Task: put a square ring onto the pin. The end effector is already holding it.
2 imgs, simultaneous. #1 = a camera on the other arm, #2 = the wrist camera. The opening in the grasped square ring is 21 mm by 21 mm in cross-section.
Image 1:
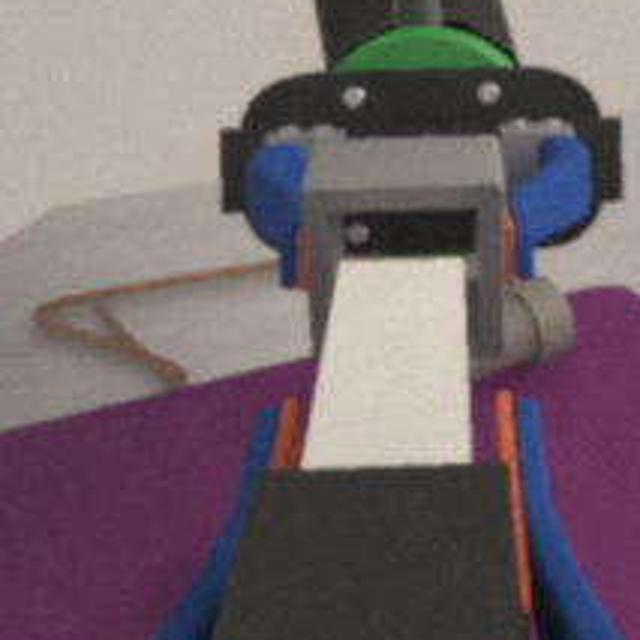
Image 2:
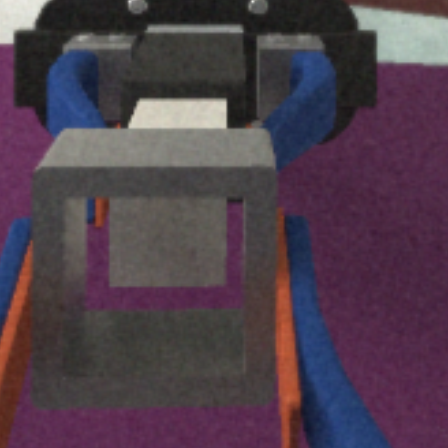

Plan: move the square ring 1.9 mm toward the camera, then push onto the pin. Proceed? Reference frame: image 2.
Not yet. That move goes the wrong way. Move the square ring 1.9 mm away from the camera. Then slide it straight on.
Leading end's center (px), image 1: x=405, y=276
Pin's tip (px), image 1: x=404, y=313
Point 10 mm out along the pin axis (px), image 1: x=406, y=276
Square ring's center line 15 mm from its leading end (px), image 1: x=409, y=227
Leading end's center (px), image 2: x=164, y=232
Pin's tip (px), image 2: x=168, y=228
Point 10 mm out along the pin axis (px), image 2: x=163, y=256
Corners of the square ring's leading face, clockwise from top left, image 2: x=58, y=127, x=271, y=127, x=268, y=335, x=57, y=338
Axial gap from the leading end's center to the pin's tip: 6.6 mm
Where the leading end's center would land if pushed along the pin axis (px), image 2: x=167, y=215
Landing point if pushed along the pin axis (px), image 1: x=404, y=301
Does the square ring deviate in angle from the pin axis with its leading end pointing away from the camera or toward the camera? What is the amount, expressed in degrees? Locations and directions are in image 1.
0°
